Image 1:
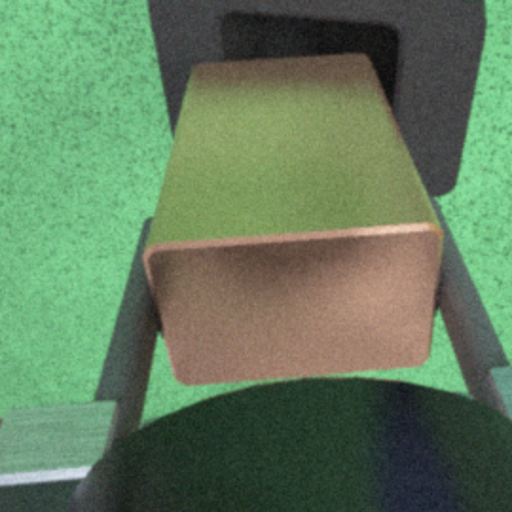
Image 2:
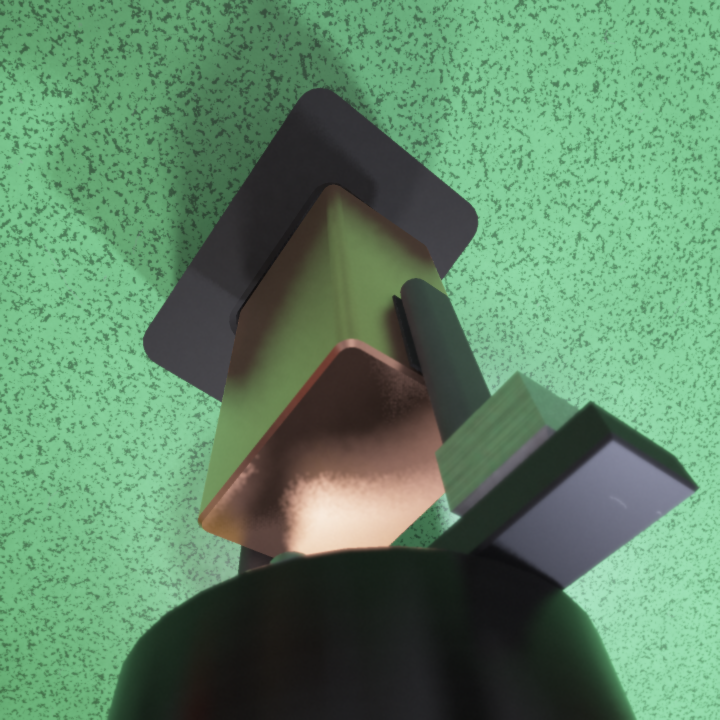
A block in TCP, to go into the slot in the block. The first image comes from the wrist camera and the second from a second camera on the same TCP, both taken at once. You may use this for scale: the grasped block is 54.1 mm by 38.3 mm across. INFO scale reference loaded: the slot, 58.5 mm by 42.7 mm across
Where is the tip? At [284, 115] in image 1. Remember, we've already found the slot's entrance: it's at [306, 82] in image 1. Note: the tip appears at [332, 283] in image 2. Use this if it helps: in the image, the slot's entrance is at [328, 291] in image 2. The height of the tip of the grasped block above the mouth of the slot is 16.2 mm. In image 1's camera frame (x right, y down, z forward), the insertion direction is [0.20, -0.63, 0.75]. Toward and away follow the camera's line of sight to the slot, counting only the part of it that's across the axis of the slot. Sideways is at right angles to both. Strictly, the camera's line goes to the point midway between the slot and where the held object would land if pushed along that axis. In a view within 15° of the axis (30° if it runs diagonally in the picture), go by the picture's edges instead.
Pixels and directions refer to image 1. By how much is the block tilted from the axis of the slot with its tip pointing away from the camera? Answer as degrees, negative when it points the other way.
11.9
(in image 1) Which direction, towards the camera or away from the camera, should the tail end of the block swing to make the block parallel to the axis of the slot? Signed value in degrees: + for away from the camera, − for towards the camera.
11.9
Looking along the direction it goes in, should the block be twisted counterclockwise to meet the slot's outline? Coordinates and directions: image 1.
No.
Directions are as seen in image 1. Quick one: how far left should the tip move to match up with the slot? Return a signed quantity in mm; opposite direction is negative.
-2
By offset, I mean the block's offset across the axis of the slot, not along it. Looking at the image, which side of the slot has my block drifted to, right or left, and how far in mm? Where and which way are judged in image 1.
Left, 2 mm
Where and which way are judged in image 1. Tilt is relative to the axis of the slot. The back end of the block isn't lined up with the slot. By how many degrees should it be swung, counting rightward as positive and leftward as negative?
-12.3°
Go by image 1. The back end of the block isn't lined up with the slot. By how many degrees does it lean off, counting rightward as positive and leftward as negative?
+12.3°
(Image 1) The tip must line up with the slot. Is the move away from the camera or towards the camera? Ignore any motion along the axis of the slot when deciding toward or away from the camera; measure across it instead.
Towards
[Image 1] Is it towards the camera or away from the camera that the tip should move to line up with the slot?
Towards
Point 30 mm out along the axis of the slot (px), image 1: [285, 131]
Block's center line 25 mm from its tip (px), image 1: [287, 154]
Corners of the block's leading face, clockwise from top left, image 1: [193, 66], [366, 54], [365, 158], [209, 169]
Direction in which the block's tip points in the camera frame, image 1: [-0.07, -0.55, 0.83]
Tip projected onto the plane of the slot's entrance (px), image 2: [327, 276]
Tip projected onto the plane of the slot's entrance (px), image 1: [295, 89]
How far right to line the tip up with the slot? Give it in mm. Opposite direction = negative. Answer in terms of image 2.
0
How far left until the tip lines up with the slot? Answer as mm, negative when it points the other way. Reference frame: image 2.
0
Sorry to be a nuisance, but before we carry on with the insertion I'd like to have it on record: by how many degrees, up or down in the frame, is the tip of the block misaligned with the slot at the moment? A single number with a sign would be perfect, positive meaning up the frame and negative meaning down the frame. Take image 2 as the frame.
+16.5°
